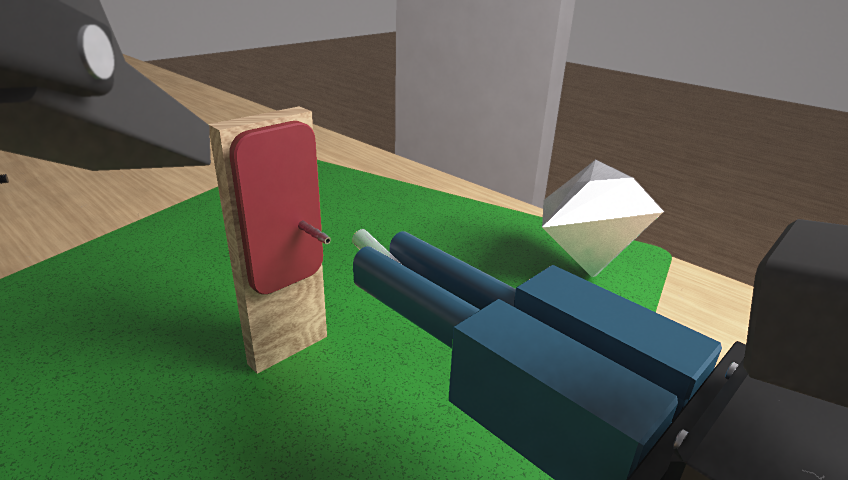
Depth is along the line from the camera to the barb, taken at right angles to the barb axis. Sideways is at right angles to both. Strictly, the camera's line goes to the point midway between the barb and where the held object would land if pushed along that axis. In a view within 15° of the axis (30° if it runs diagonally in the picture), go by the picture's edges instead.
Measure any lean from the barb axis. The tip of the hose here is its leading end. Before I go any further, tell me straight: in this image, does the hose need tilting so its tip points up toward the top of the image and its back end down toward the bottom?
No

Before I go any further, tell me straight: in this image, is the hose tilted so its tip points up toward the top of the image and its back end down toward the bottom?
Yes

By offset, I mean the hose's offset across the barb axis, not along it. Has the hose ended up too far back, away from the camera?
Yes

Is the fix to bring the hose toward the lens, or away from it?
Toward the lens, 1.6 mm.

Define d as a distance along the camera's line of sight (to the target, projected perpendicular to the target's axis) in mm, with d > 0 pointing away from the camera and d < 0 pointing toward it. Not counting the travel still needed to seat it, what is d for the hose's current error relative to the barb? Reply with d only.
1.6

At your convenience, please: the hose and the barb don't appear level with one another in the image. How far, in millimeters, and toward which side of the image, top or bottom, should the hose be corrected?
Toward the bottom, 8.3 mm

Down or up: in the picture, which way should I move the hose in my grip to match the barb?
down

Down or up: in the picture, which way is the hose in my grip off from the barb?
up

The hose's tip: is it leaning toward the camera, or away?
toward

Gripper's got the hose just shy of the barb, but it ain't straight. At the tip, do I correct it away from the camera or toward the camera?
Away
